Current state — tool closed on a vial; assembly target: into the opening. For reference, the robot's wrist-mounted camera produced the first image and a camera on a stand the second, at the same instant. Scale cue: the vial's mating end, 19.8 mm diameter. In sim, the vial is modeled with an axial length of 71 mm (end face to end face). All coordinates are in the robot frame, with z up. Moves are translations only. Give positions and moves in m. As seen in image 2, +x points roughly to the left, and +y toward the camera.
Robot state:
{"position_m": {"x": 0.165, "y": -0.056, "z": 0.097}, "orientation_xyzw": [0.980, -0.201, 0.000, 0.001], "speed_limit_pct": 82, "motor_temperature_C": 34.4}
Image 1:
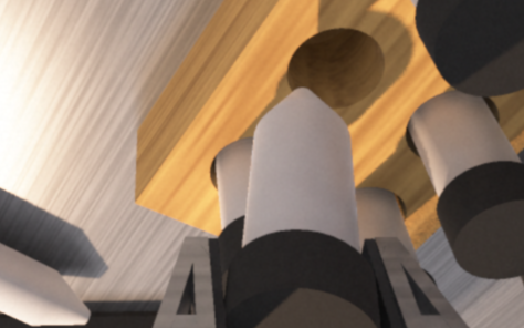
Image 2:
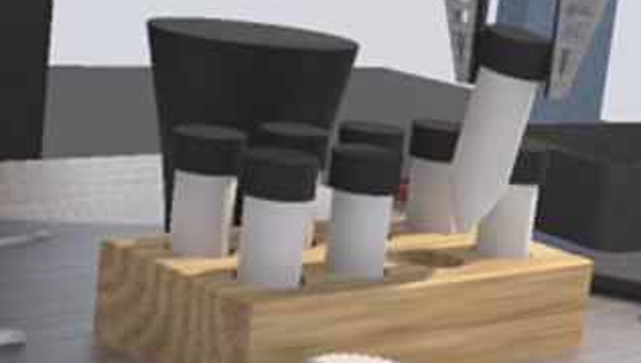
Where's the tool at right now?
{"x": 0.165, "y": -0.056, "z": 0.097}
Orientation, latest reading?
[0.980, -0.201, 0.000, 0.001]
